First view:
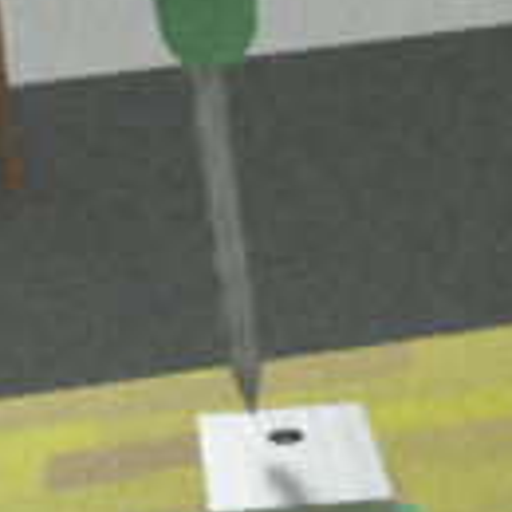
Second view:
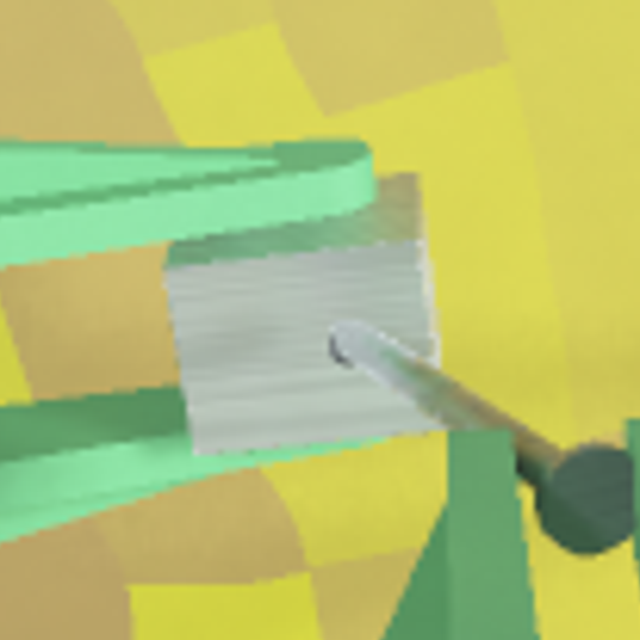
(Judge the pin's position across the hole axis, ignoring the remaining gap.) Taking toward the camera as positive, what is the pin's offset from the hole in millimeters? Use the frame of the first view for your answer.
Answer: 1.2 mm
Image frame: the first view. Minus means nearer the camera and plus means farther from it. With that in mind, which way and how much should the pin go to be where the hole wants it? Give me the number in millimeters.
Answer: +1.2 mm
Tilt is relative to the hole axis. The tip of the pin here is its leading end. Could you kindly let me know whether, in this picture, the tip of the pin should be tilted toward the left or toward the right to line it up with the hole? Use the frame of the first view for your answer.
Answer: The tip should be tilted toward the left.
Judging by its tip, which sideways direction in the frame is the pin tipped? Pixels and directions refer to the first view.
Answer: Right
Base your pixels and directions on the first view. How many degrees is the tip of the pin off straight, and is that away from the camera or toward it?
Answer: 24°, toward the camera
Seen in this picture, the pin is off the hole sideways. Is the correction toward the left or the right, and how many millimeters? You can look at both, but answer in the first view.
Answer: Toward the right, 3.1 mm
